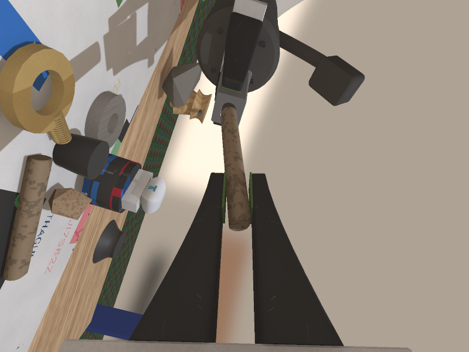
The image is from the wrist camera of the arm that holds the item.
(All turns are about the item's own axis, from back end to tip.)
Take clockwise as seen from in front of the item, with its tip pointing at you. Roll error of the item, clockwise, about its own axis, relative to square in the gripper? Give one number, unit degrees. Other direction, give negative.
-12.0
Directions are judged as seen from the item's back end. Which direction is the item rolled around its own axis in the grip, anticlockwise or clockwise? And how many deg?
12.0° clockwise
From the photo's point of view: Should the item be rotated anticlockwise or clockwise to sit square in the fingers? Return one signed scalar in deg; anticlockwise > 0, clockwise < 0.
+12.0
